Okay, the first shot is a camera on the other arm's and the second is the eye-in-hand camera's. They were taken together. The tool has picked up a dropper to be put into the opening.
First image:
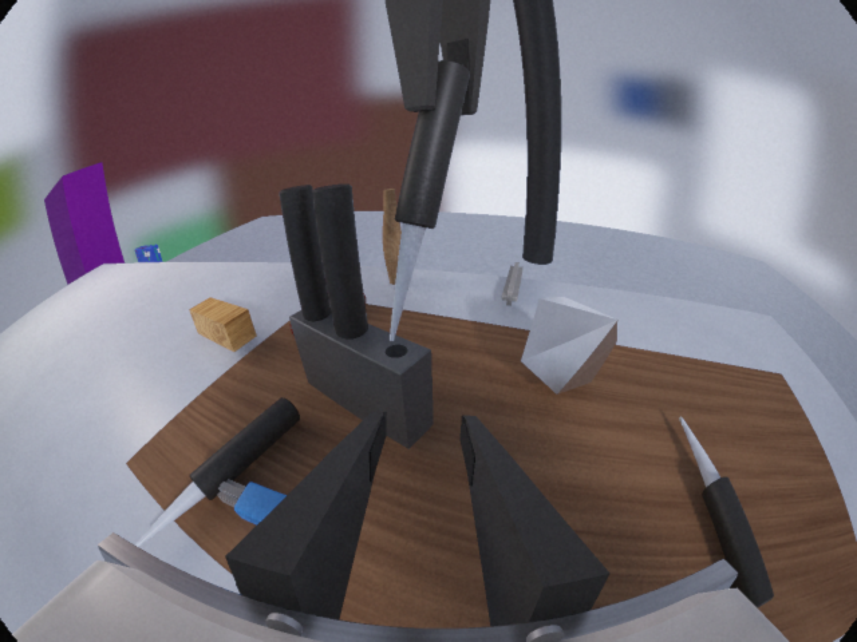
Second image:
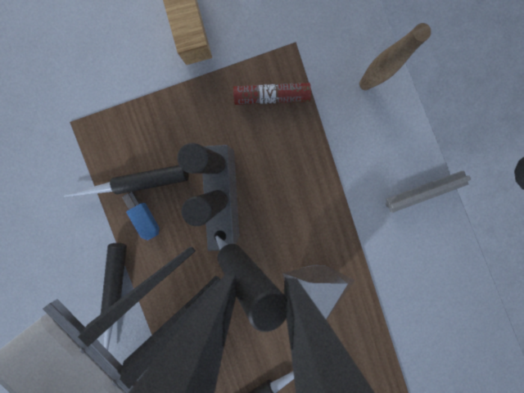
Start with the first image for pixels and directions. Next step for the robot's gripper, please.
Tilt the dropper's back end 16 degrees left and 12 degrees towards the camera, pivoting on its tip. Move the dropper 1.7 mm right and 0.6 mm away from the camera. Then push it straight in.
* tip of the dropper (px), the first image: (391, 340)
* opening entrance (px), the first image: (396, 351)
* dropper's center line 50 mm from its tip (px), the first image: (413, 230)
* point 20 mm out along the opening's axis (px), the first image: (392, 313)
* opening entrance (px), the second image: (220, 236)
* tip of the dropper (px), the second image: (216, 237)
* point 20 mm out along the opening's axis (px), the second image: (216, 241)
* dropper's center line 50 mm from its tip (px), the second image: (229, 255)
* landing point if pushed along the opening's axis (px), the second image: (218, 235)
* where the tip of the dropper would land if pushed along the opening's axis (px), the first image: (392, 352)
